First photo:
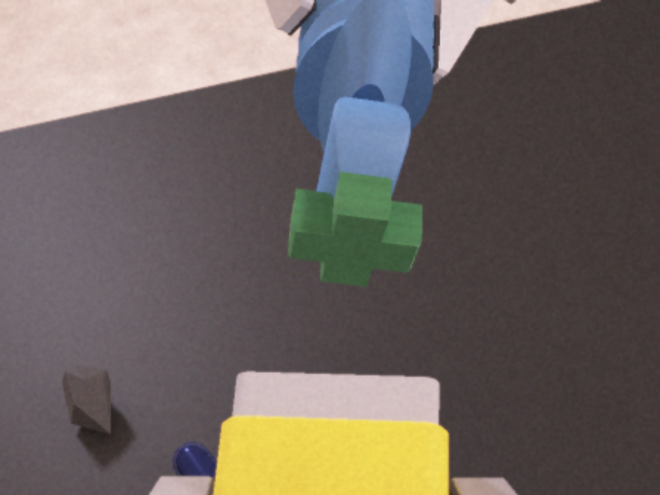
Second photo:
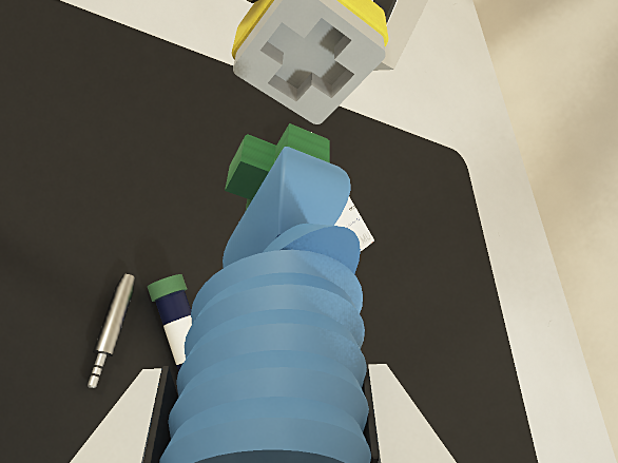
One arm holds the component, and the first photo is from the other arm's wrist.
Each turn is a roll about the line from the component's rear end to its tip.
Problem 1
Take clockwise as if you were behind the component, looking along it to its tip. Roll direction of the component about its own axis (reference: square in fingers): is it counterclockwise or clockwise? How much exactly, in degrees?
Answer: 26° clockwise

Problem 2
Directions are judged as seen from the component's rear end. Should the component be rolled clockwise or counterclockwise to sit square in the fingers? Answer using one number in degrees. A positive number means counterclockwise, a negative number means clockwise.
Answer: 26

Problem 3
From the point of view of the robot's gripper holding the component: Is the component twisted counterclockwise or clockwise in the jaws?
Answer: Clockwise

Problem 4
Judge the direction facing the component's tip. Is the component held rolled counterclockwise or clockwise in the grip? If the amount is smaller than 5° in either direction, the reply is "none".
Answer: Counterclockwise

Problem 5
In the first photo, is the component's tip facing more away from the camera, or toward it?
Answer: Toward
